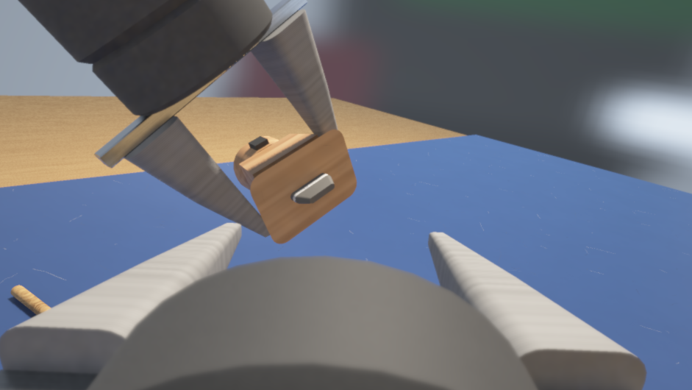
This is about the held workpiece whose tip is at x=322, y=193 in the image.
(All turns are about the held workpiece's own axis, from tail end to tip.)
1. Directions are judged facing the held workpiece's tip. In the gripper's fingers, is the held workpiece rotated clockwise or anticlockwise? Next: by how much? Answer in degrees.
clockwise, 12°

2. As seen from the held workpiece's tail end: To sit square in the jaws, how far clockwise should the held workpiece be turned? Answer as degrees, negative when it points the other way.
+12
